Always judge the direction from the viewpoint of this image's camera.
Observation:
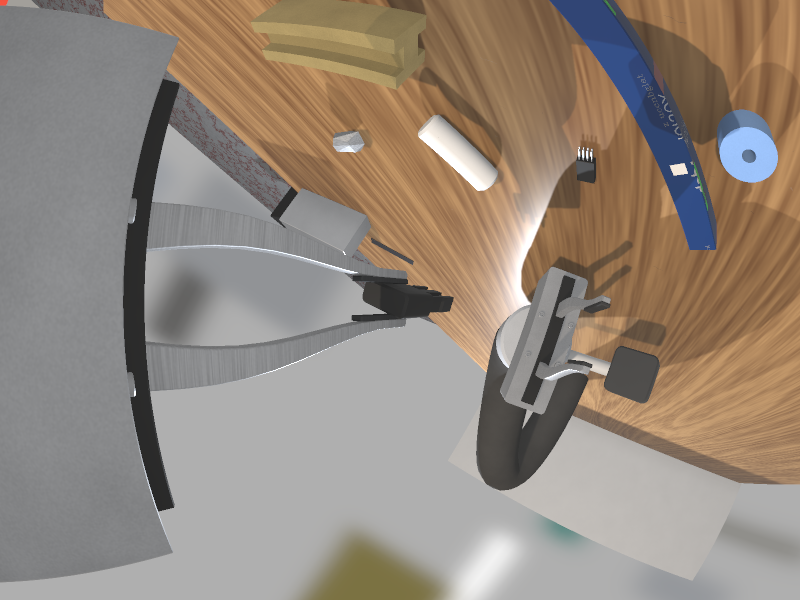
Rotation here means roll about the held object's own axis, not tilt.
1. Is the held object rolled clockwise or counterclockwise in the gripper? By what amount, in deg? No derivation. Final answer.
17.7 degrees clockwise
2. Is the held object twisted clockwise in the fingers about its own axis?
Yes
